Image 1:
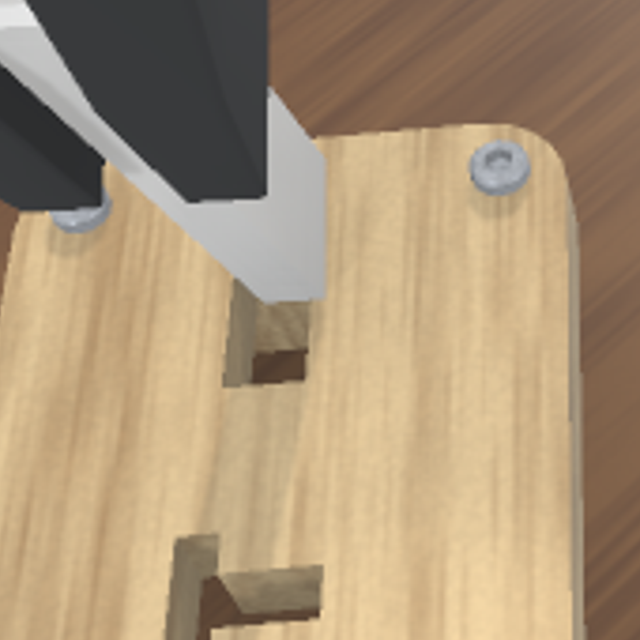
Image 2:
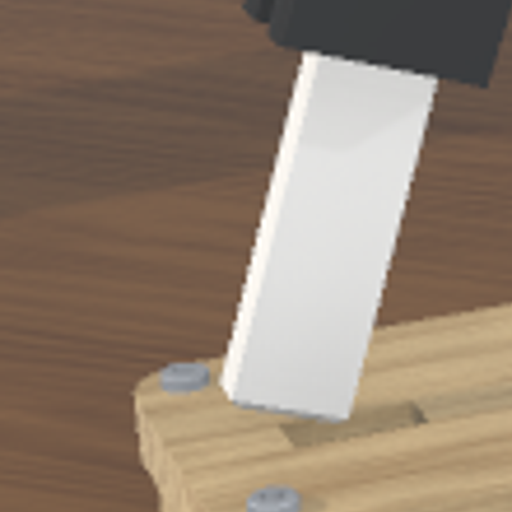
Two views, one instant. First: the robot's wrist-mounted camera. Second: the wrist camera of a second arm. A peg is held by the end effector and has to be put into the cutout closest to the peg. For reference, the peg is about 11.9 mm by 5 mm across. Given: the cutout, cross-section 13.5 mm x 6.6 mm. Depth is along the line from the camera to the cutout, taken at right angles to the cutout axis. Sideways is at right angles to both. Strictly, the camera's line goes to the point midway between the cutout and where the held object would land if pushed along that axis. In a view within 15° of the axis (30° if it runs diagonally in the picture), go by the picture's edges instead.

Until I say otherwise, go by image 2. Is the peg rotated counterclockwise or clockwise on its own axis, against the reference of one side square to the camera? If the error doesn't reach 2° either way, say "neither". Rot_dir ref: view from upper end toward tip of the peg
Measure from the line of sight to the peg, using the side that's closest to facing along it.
Counterclockwise
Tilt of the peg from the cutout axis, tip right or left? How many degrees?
19° left
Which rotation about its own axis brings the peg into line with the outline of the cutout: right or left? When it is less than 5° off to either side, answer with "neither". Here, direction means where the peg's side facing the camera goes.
neither
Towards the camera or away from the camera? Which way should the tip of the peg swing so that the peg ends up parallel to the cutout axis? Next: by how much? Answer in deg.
5° away
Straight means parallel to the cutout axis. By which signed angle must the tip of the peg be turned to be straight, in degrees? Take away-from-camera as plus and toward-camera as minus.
+5°
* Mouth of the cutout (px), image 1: [269, 313]
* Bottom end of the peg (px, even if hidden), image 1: [297, 233]
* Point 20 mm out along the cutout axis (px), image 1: [193, 156]
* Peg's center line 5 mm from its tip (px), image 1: [280, 214]
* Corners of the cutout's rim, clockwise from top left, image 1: [235, 249], [316, 242], [305, 381], [221, 388]
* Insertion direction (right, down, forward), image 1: [0.05, 0.54, 0.84]
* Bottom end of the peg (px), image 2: [282, 409]
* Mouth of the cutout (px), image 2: [354, 423]
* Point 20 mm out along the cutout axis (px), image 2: [336, 229]
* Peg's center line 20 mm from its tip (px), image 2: [332, 214]
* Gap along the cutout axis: 2 mm
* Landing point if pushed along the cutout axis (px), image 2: [283, 428]
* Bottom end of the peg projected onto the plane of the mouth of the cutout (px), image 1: [303, 246]
